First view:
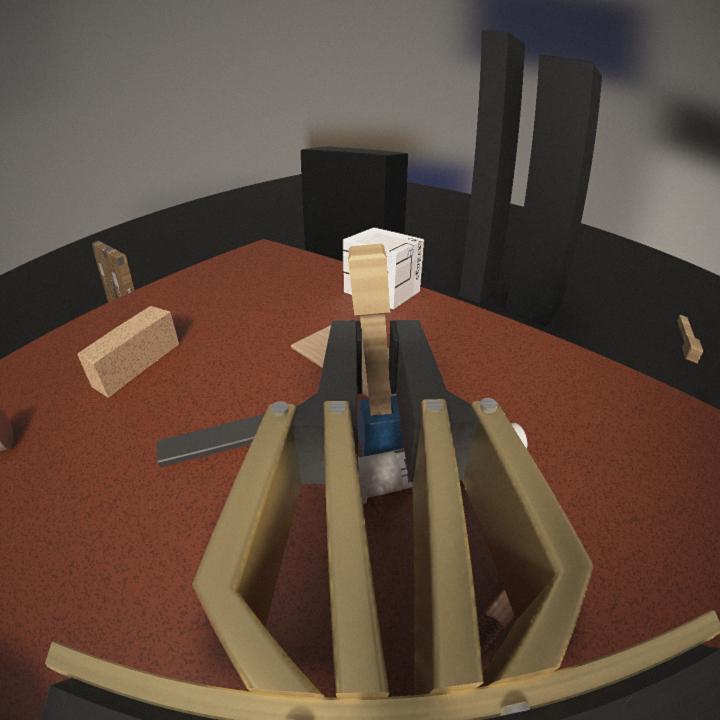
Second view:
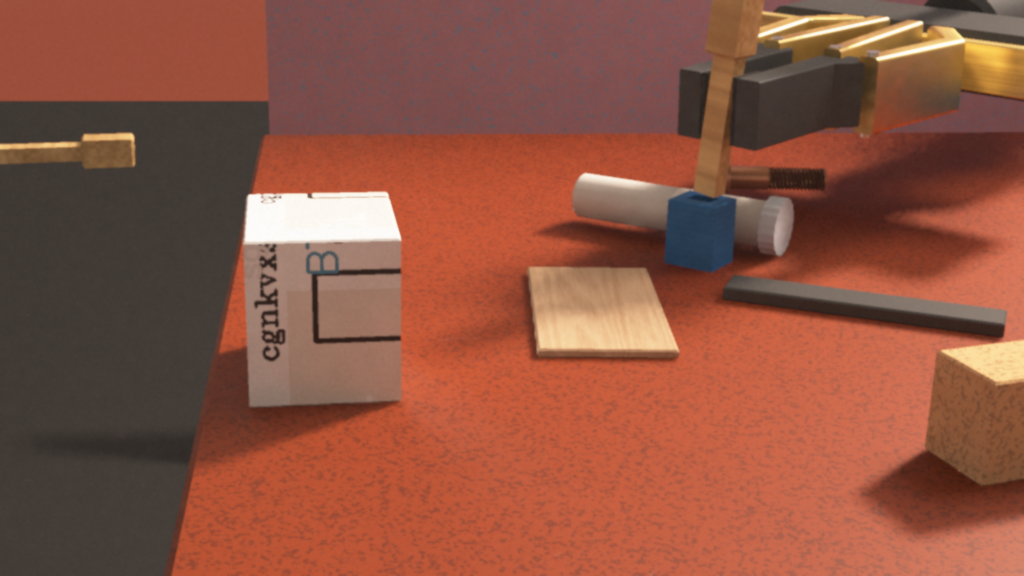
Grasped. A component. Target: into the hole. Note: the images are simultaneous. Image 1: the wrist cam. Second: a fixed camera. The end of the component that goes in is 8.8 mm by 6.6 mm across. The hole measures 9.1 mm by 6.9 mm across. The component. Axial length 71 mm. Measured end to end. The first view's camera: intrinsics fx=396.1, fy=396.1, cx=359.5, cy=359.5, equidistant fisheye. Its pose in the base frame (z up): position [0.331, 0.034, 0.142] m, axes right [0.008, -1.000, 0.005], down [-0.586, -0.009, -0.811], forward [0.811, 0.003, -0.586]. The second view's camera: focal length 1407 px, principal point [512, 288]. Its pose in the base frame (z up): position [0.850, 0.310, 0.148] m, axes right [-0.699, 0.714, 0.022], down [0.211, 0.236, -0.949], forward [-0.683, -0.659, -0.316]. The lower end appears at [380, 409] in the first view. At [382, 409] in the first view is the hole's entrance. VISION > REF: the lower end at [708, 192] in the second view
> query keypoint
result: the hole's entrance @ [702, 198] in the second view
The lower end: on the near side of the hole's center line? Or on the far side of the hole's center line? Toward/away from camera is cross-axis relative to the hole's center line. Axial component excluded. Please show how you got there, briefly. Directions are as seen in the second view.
The second view: lower end at [708, 192], hole at [702, 198]
The first view: lower end at [380, 409], hole at [382, 409]
Let g be the gap along the axis, d the offset away from the second view's camera, and s the offset to the right in the second view
s ≈ 2.0 mm
In the second view it looks 2.2 mm out along the axis: 0.97 g + 0.25 d = 2.2
In the first view it looks -0.2 mm out along the axis: 0.73 g - 0.52 d - 0.44 s = -0.2
Solving: g = 1.9 mm, d = 1.4 mm
Answer: far side
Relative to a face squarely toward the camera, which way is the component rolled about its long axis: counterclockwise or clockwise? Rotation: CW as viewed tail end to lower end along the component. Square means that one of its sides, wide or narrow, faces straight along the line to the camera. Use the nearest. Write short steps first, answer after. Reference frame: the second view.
Across its lower end, its midline runs from [698, 189] to [719, 196]
Square to the camera, that would run from [696, 190] to [721, 194]
So it's rolled about 33° clockwise
Answer: clockwise
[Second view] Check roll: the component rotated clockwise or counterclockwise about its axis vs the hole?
clockwise
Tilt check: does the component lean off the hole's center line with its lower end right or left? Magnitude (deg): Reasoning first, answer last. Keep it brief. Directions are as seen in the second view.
Lower end at [708, 192]
50 mm back along its center line: [730, 53]
If it were straight, that would be at [718, 50]
The difference has a component of 11.8 px right
At about 2.97 px/mm, that's 11.8 / 2.97 = 4.0 mm
Its tail end leans asin(4.0 / 50) = 5° that way, so its lower end points left
Answer: left, 5°
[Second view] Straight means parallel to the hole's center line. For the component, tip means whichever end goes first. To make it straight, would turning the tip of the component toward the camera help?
Yes
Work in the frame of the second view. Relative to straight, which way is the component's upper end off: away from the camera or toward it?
Its upper end is off toward the camera.
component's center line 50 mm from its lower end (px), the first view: [371, 306]
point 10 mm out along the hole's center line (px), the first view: [383, 391]
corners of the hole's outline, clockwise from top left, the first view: [370, 405], [390, 402], [394, 413], [373, 415]
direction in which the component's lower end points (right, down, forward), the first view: [0.09, 0.81, 0.58]
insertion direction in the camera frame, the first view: [-0.01, 0.81, 0.59]
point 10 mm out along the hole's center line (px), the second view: [704, 170]
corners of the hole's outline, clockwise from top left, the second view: [686, 198], [695, 194], [718, 198], [709, 202]
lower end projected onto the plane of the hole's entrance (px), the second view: [708, 197]
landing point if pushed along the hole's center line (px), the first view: [380, 412]
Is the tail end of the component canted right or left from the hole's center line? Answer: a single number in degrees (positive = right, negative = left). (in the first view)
-6
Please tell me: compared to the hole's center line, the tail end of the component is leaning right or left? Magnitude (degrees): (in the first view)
left, 6°
